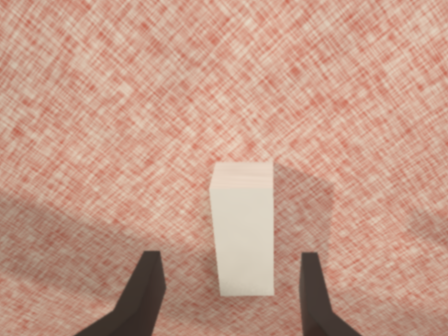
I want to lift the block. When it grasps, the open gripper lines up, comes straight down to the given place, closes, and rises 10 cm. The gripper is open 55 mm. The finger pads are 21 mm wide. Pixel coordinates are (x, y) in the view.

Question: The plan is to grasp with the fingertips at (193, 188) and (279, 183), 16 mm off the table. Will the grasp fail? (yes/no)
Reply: no
